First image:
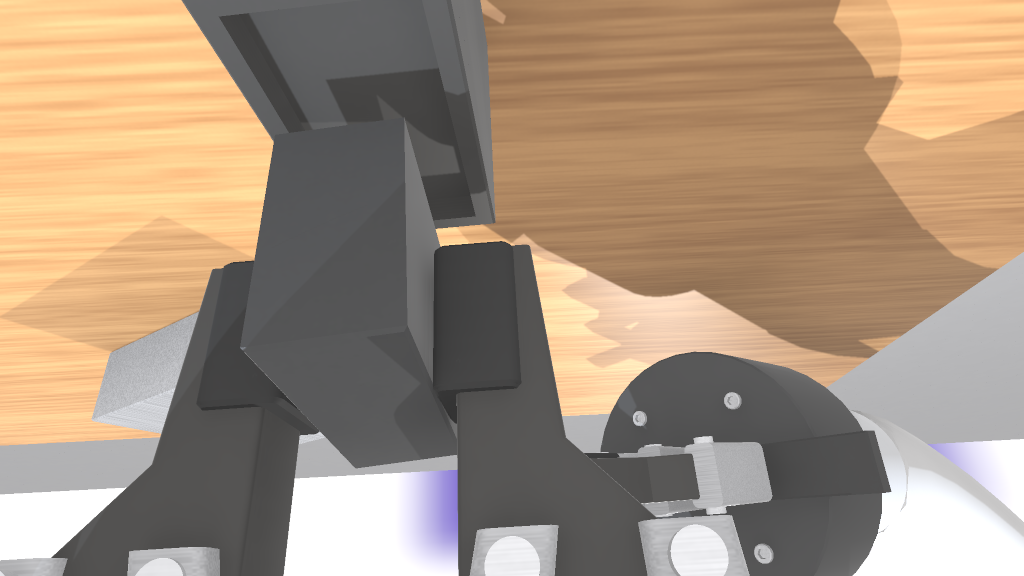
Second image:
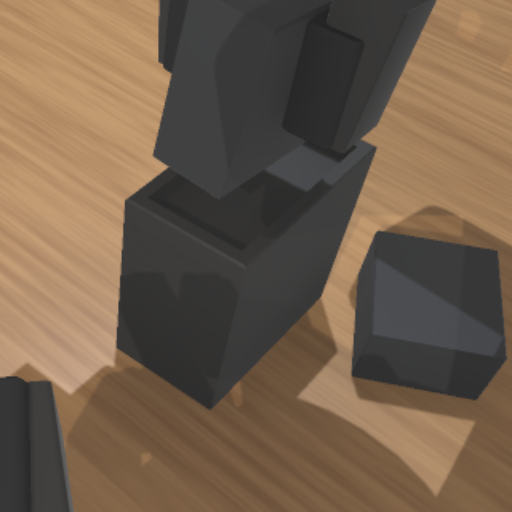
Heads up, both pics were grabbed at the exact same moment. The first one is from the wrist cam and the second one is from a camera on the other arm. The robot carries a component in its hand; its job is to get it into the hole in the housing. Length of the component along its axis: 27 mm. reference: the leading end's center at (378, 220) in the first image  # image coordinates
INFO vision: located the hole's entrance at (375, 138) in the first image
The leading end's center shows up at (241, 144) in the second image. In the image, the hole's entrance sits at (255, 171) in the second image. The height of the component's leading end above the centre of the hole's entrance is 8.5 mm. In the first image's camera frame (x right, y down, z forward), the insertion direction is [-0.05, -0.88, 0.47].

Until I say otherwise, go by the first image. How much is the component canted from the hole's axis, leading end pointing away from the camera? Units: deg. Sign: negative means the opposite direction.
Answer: 7
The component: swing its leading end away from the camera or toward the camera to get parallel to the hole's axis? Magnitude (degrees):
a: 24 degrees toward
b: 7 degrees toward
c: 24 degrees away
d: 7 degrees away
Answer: b
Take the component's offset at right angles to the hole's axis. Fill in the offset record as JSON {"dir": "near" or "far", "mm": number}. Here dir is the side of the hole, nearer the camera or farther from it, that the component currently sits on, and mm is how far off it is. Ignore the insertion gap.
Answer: {"dir": "far", "mm": 6.0}
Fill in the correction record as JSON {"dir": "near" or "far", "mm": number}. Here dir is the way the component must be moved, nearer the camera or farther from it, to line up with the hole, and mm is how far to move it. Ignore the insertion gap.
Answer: {"dir": "near", "mm": 6.0}
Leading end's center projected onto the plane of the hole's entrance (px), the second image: (233, 184)
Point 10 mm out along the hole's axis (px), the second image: (267, 122)
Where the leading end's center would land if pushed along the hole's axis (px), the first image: (381, 169)
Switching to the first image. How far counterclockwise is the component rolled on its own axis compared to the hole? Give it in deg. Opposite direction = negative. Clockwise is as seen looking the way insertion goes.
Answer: -1
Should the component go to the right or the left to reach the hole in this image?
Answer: The left
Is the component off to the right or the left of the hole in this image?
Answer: The right
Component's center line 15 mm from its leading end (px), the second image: (269, 59)
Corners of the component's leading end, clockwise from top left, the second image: (152, 157), (260, 95), (322, 131), (218, 201)
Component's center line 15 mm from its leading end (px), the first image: (376, 318)
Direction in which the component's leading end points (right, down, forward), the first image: [-0.11, -0.82, 0.56]
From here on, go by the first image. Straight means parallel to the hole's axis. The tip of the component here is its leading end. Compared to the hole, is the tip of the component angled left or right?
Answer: Left.
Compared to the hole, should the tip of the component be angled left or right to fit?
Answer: Right.
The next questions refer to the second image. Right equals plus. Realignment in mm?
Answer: 3.5 mm
